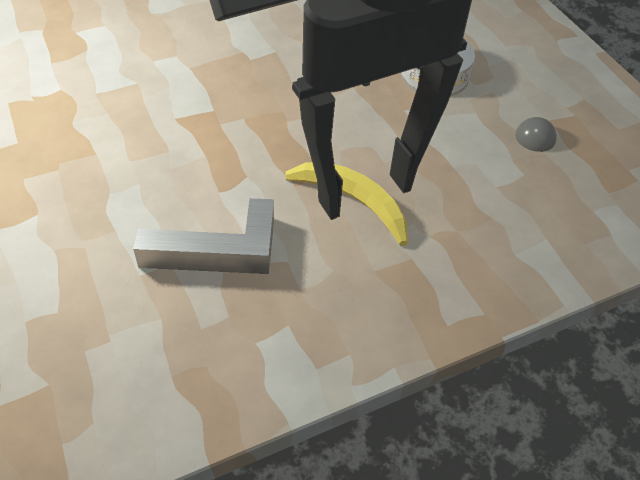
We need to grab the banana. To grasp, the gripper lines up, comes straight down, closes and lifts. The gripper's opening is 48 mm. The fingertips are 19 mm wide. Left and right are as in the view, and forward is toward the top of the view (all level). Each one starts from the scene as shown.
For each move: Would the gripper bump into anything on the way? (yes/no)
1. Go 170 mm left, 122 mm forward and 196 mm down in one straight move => yes
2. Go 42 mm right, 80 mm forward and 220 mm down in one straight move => yes
